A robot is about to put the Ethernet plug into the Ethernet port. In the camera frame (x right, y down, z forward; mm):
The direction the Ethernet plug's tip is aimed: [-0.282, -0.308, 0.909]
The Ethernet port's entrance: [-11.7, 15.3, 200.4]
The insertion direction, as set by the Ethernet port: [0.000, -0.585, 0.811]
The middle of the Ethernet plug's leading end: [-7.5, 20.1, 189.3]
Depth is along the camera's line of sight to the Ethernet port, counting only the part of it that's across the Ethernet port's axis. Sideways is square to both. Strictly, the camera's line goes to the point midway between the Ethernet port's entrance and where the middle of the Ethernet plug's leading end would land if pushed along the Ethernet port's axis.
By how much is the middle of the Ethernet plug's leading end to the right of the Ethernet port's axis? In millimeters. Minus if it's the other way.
+4.0
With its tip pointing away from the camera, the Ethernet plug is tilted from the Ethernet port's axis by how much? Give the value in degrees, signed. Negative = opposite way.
+18
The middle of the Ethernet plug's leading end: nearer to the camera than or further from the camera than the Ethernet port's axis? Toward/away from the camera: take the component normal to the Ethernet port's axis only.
Nearer
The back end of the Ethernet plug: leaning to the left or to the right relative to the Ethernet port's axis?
Right
